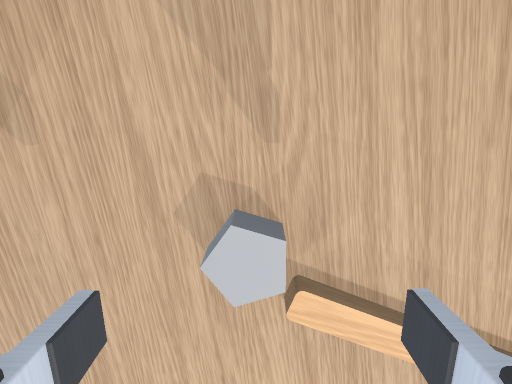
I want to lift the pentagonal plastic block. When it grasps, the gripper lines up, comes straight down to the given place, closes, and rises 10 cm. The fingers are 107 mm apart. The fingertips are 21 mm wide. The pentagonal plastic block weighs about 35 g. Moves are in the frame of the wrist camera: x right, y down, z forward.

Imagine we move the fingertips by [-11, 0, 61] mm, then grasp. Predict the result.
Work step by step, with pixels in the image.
Open fingertips: [139, 270] and [330, 269]
Their height above the table: 15 mm
Way in: clear.
The fingers overlap it by 11 mm from their tips.
Width at the pads: 44 mm
Once gripped, the pads press on it head-on.
Weight: about 35 g
Center of mass: [248, 256], 8 mm horizontally from the middle of where it's gripped
The pads can hold that.
Answer: It's held firmly, and lifts cleanly.
